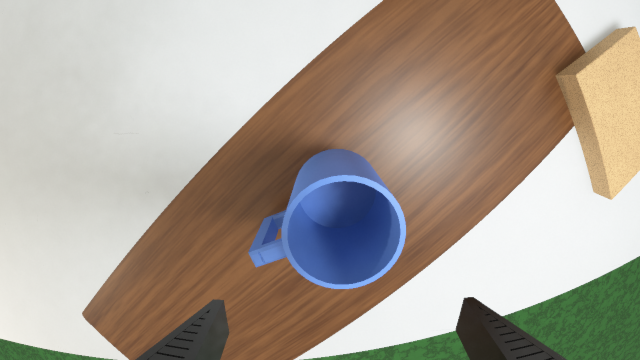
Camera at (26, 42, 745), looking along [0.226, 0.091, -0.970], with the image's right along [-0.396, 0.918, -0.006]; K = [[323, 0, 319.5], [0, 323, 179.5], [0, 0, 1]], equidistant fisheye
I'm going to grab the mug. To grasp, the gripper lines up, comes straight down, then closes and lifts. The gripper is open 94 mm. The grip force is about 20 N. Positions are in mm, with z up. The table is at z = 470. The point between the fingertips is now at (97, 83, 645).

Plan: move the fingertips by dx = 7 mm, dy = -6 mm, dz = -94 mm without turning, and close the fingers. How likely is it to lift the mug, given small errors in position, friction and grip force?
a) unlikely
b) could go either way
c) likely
a
